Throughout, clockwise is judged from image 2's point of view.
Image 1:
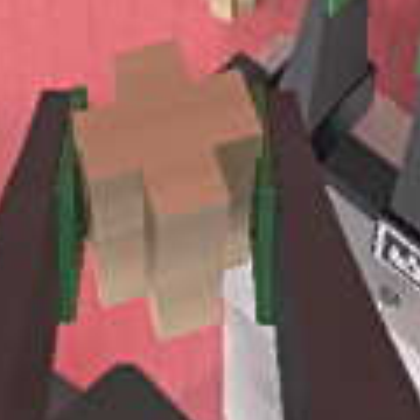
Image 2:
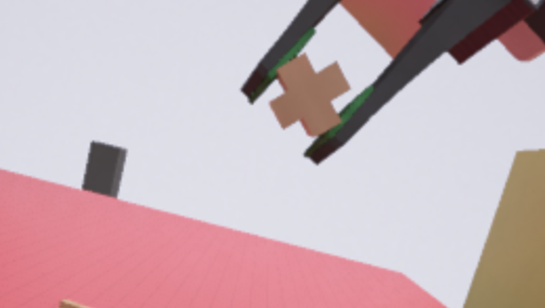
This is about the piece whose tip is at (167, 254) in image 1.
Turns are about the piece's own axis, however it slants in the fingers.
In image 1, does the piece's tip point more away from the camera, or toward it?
Away
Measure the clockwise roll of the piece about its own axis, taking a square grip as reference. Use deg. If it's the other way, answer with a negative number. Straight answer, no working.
17
